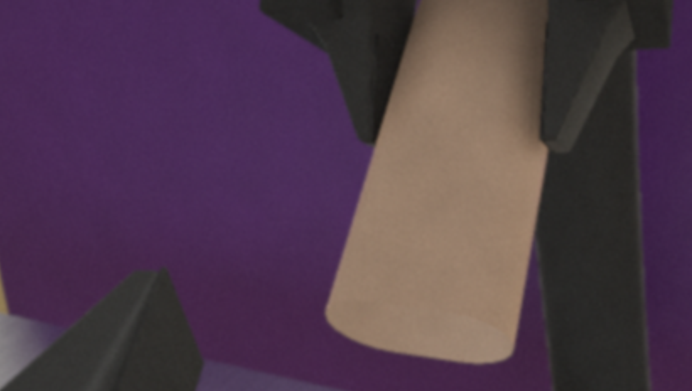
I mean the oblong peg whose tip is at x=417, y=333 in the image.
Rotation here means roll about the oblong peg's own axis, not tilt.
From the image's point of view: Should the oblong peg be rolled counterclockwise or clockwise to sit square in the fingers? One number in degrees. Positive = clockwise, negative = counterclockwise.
-7.0
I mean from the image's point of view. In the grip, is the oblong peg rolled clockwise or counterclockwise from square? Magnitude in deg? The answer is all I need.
7.0 degrees clockwise
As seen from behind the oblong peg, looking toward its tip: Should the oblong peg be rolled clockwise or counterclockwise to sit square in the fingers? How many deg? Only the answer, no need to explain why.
7.0 degrees clockwise
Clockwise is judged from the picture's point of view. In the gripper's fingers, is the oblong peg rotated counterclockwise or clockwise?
clockwise
